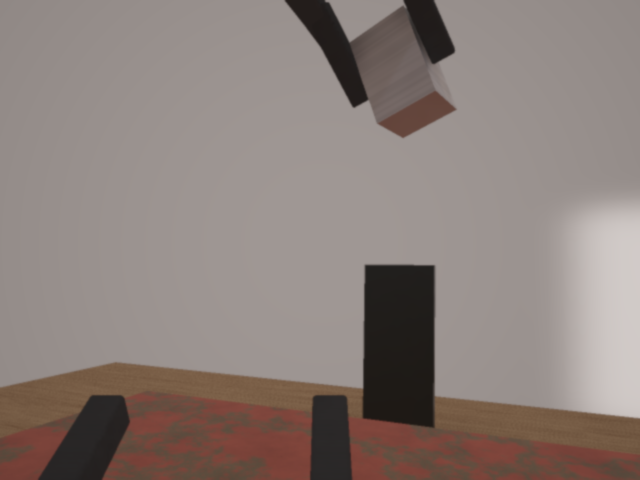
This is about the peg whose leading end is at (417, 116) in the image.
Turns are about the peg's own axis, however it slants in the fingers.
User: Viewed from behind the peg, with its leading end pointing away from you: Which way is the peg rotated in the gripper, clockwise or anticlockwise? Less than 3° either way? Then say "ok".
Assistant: Clockwise
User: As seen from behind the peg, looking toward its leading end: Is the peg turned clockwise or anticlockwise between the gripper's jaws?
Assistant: Clockwise
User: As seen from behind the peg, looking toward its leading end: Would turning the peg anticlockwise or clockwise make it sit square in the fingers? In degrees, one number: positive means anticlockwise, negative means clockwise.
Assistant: 5
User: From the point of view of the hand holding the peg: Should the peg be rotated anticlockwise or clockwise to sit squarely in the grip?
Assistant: Anticlockwise
